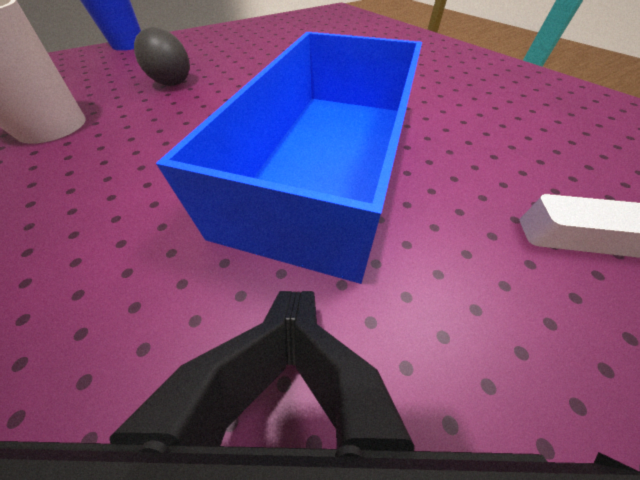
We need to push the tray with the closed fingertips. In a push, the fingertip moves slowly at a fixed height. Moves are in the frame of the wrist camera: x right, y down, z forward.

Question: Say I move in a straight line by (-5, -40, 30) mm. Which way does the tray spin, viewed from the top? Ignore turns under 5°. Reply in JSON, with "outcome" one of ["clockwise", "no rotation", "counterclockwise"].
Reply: {"outcome": "no rotation"}
